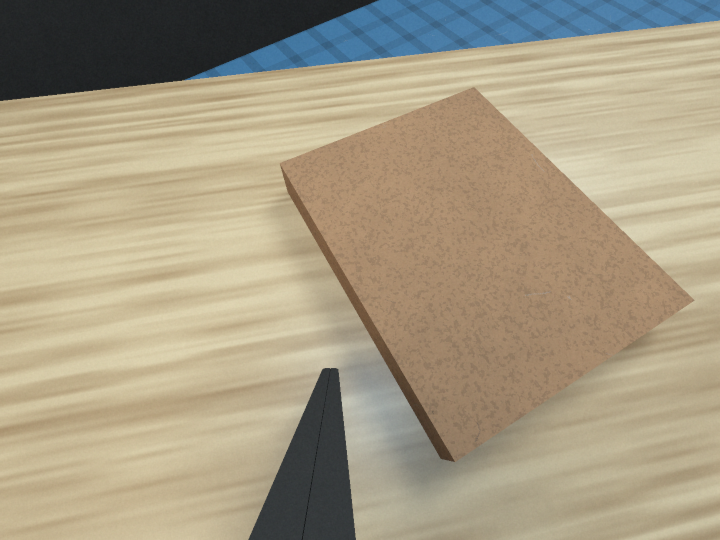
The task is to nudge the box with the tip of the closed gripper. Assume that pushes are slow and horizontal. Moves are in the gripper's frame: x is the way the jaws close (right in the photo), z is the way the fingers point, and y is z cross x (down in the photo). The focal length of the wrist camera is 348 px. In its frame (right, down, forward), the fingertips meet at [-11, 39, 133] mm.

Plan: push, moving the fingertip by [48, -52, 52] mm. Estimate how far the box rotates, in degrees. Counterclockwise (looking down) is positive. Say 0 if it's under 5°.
-14

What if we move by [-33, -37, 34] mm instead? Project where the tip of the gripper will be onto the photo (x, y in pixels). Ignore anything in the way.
[258, 252]

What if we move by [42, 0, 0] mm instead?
[440, 372]

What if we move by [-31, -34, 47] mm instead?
[271, 251]
